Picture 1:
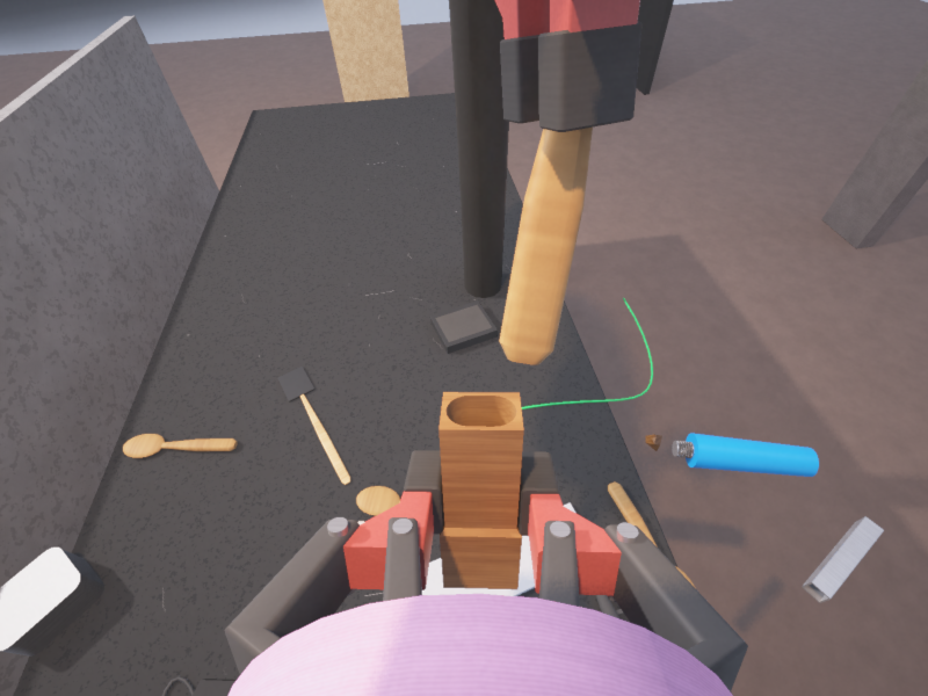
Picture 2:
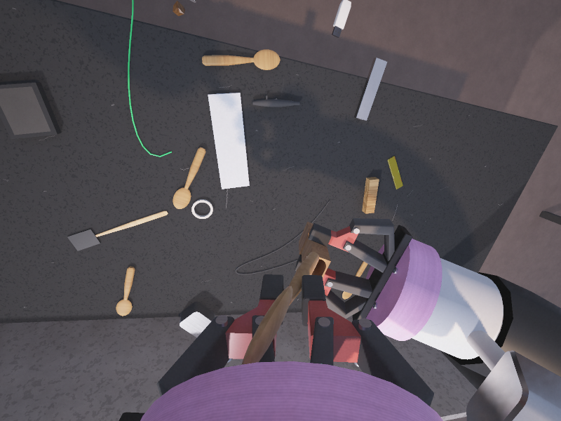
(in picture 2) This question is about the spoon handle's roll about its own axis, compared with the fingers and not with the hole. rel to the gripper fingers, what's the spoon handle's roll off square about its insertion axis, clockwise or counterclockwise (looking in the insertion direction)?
clockwise
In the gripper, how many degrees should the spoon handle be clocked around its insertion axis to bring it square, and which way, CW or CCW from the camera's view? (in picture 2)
24° CCW
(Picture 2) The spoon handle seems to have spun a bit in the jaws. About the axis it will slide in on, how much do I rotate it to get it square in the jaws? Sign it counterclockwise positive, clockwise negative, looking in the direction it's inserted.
24°
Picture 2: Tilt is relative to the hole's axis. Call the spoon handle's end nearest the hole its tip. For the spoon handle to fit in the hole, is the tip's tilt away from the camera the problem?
Yes
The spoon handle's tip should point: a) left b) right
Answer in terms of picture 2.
a
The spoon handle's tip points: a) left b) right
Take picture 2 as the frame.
b
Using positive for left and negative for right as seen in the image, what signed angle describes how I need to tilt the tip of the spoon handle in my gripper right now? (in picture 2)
10°
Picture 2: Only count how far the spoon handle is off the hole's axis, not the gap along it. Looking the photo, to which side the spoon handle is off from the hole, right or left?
Left
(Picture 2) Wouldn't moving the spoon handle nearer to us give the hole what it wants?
No
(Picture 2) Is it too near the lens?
Yes
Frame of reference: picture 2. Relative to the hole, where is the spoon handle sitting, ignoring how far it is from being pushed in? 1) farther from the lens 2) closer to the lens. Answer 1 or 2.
2
